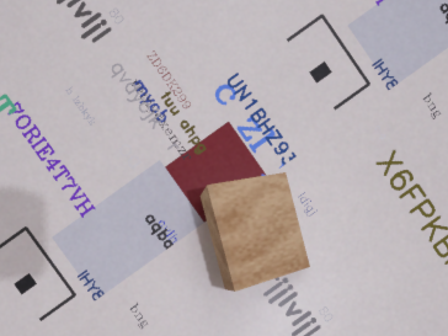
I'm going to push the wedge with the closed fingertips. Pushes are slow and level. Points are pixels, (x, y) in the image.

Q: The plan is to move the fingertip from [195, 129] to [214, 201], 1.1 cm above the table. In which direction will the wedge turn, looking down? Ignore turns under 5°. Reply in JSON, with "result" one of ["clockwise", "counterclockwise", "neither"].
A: {"result": "counterclockwise"}
